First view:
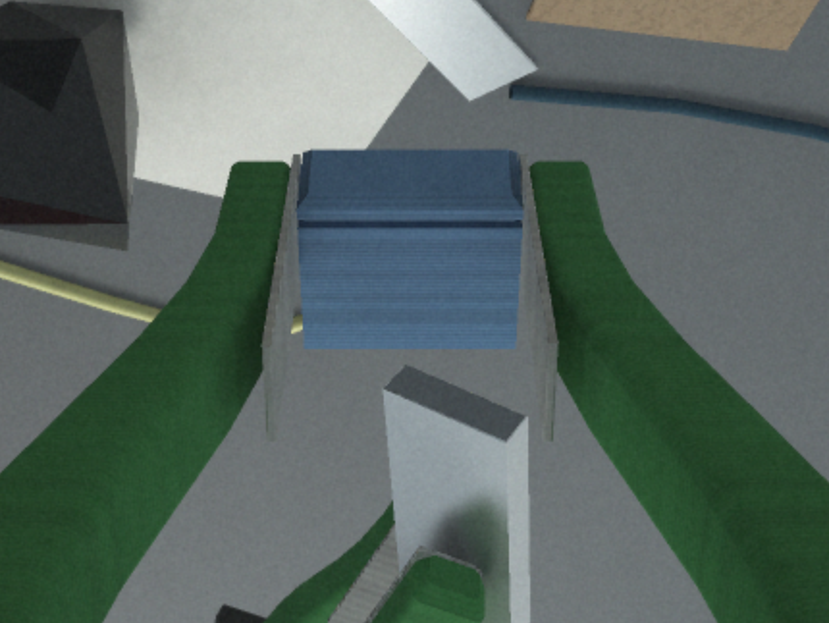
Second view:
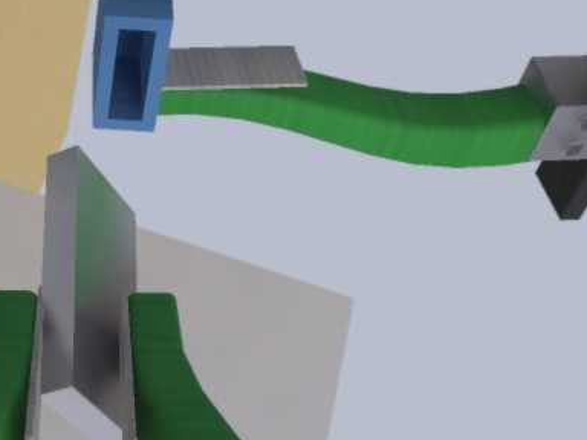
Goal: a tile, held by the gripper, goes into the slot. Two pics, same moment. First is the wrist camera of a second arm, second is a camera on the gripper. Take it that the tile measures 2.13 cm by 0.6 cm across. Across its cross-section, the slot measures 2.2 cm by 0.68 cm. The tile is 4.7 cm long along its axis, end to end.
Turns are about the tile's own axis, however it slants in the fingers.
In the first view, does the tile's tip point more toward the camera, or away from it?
toward
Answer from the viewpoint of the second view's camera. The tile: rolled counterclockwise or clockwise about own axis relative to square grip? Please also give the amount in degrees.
counterclockwise, 30°
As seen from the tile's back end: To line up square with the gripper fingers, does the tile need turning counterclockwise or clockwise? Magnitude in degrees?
clockwise, 30°
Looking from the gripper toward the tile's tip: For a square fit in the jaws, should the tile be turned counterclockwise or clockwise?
clockwise
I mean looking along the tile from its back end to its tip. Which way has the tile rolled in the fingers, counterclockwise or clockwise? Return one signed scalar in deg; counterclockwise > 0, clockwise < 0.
+30
